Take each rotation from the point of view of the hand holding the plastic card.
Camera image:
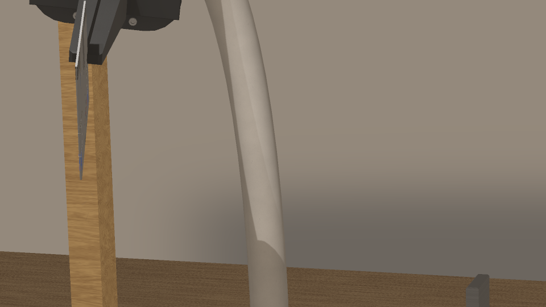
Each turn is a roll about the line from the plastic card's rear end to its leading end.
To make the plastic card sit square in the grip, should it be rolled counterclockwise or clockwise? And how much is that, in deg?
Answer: 4° counterclockwise
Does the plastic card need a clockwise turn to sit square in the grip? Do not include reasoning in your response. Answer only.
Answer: No
